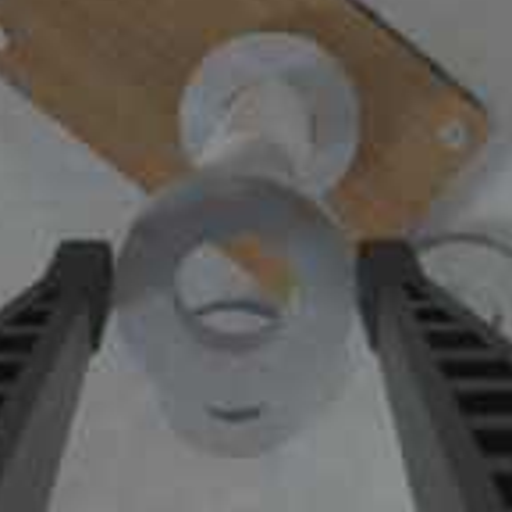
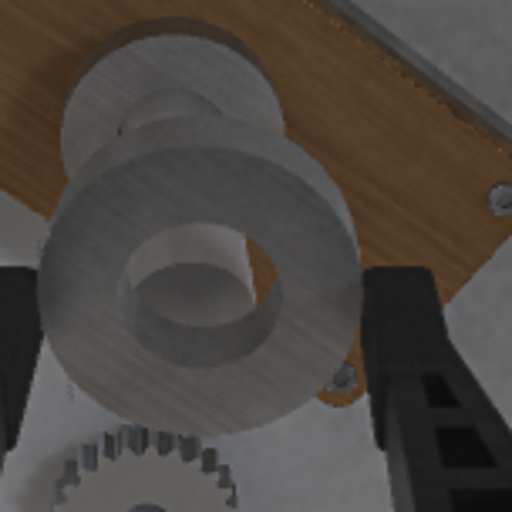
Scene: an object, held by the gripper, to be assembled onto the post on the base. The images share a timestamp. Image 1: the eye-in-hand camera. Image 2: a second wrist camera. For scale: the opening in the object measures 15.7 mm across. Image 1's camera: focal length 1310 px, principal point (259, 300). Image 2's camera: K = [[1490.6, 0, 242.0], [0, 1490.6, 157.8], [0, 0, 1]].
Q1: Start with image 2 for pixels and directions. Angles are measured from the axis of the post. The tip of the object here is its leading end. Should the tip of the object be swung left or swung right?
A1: It should be swung left.
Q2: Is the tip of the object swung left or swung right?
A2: It's swung right.
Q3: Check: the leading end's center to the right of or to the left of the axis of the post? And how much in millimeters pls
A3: 1.9 mm right
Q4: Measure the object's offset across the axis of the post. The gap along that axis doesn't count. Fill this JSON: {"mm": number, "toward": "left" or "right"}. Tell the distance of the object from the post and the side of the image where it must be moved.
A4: {"mm": 1.9, "toward": "left"}
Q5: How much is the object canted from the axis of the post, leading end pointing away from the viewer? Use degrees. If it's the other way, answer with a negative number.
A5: 1
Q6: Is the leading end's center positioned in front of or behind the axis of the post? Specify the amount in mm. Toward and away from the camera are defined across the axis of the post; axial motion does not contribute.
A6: 10.8 mm in front
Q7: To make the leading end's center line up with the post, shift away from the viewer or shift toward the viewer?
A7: Away
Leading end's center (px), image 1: (235, 276)
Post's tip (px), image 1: (246, 186)
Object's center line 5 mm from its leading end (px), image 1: (235, 287)
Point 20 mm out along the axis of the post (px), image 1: (233, 220)
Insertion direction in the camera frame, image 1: [0.07, -0.29, 0.95]
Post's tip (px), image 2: (190, 323)
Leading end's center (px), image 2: (202, 258)
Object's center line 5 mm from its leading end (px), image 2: (201, 281)
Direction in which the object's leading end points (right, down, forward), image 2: [0.00, -0.38, 0.92]
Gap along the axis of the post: 6.3 mm
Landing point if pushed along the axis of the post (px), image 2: (199, 231)
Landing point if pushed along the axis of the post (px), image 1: (239, 264)
